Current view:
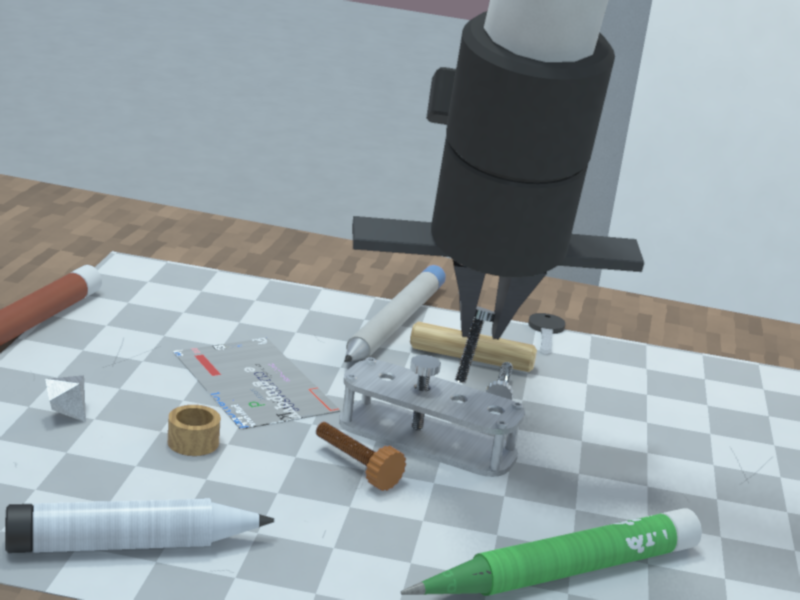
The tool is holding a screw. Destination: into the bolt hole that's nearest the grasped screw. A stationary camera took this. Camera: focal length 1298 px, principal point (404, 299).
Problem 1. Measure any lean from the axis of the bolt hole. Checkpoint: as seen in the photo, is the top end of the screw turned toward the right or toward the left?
right
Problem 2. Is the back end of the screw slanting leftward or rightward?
It slants rightward.
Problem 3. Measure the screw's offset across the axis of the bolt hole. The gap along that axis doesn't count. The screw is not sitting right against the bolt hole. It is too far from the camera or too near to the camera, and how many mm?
Too far from the camera, by 3 mm.
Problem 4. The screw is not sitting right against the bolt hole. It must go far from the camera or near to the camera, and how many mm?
Near to the camera, by 3 mm.
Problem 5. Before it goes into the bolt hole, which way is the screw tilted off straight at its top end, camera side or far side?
Far side
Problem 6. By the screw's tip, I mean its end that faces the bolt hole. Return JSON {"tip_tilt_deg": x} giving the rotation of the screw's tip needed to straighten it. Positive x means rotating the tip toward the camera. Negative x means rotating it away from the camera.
{"tip_tilt_deg": -17.4}
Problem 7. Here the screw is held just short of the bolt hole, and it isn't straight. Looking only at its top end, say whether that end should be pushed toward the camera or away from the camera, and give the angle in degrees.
Toward the camera, 17.4°
